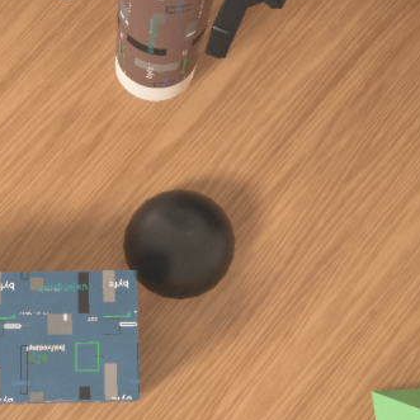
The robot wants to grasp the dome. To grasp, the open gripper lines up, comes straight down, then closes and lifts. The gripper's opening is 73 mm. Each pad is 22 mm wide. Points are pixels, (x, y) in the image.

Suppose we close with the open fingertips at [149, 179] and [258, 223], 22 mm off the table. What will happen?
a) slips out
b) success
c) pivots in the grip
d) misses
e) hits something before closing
a
